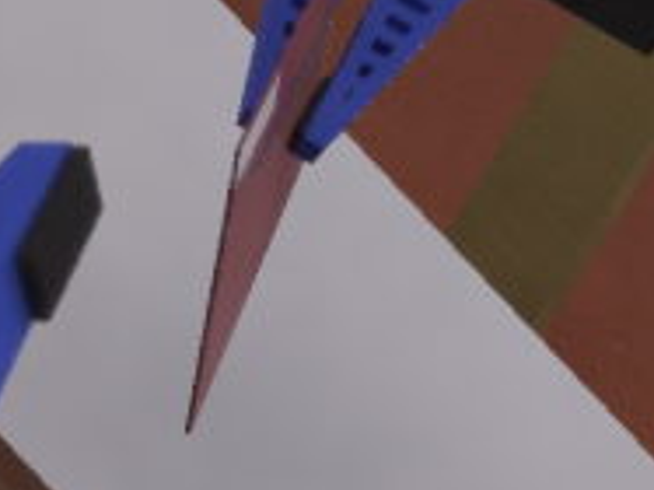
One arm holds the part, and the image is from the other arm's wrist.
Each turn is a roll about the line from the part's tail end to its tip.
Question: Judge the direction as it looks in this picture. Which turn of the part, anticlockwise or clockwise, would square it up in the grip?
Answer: Clockwise
